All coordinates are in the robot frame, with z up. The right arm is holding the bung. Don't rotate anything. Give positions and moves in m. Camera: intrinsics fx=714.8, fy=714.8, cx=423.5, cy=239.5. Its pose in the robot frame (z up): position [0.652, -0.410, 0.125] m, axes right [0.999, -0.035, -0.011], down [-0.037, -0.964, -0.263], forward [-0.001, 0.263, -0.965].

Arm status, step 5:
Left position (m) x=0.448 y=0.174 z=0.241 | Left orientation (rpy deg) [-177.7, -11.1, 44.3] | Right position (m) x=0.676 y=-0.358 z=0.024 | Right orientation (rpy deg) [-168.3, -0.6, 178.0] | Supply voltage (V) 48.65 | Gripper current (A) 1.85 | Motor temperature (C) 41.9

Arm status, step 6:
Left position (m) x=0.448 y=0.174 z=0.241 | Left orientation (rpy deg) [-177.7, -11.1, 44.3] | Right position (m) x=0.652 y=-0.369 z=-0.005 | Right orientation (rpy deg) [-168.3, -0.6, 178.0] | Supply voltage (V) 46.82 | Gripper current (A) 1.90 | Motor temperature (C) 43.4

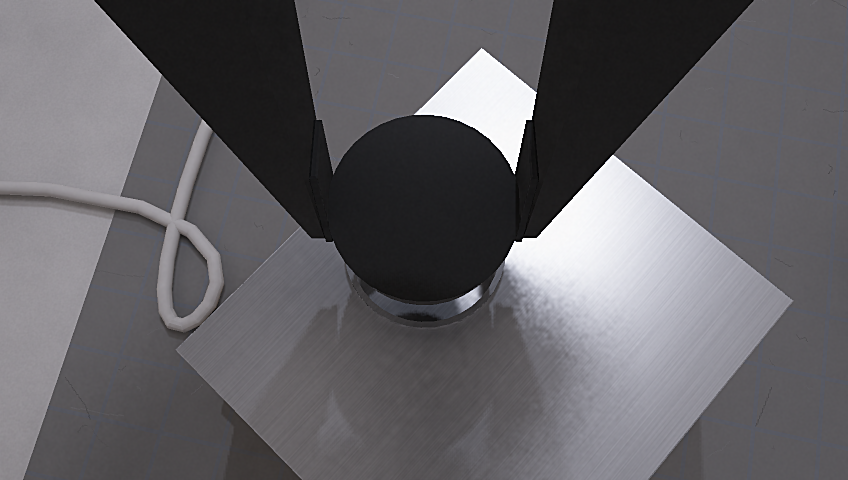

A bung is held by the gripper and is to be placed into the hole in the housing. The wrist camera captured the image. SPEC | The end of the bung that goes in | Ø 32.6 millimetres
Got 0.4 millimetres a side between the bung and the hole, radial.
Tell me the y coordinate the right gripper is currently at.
-0.369 m
